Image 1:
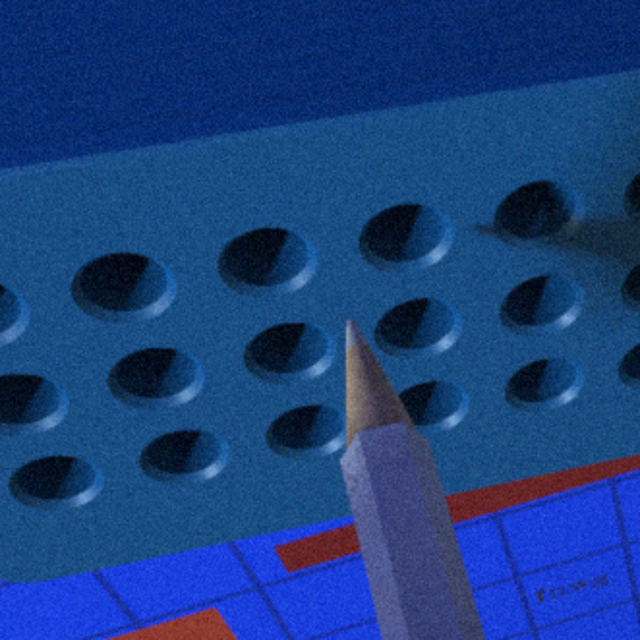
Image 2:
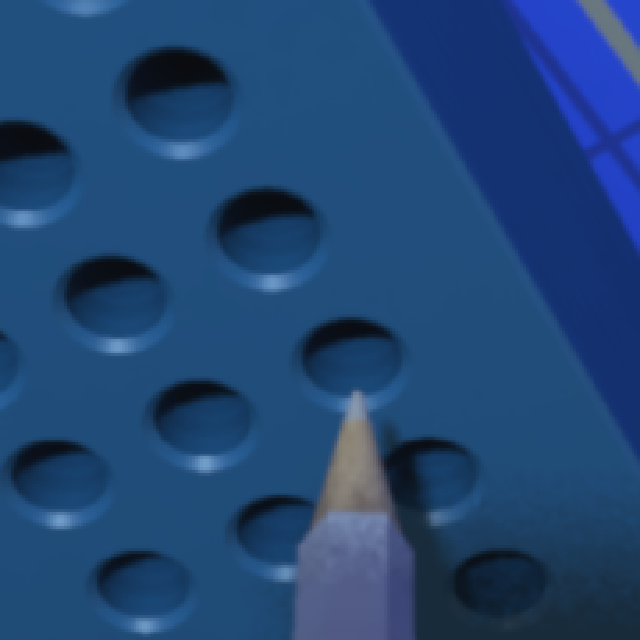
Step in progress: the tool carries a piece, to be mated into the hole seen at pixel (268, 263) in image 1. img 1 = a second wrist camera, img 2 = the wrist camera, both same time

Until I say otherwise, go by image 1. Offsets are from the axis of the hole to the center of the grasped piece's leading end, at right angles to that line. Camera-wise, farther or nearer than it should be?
Nearer

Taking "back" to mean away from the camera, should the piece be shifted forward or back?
back

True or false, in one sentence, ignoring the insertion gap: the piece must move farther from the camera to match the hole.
True, it must move farther from the camera.

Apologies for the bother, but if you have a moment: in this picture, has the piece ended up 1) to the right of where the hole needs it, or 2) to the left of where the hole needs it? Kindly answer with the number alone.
1

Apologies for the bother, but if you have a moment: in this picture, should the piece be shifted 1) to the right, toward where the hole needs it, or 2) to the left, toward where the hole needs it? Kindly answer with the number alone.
2

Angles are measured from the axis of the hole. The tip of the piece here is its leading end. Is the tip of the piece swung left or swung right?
It's swung left.

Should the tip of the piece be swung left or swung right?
It should be swung right.

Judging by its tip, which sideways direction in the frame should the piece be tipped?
Right
